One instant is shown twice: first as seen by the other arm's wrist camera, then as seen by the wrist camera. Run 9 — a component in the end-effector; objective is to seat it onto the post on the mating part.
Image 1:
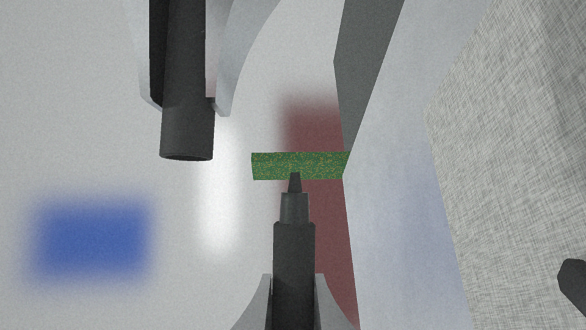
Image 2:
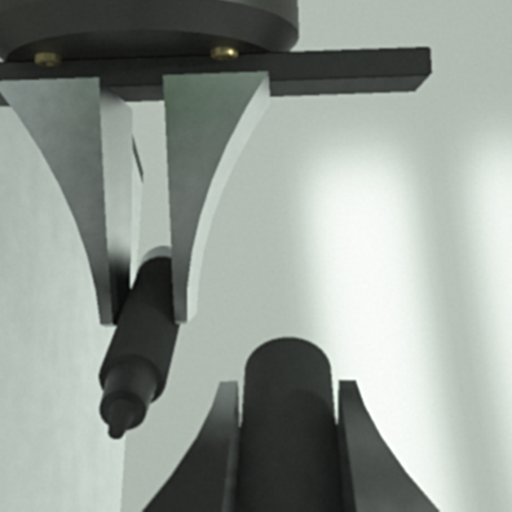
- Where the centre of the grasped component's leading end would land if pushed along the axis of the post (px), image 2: [287, 360]

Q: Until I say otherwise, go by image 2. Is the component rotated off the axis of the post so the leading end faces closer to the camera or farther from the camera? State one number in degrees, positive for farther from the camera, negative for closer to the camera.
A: -5

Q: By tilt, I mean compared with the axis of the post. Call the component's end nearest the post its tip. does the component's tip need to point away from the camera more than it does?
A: yes
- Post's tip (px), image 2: [115, 432]
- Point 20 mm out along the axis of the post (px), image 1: [296, 102]
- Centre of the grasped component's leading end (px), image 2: [288, 371]
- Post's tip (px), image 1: [295, 172]
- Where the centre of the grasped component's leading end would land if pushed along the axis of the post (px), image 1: [186, 170]

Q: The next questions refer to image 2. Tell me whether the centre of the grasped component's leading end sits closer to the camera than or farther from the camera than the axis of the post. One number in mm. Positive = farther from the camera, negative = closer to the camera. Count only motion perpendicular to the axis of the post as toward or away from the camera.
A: -17.2

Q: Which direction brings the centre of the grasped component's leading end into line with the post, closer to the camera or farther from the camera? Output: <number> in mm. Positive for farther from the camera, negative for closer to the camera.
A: 17.2
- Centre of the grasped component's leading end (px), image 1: [186, 158]
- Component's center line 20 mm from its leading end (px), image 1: [191, 81]
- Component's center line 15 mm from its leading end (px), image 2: [288, 445]

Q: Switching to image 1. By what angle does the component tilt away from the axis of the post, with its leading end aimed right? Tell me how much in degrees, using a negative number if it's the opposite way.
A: -1
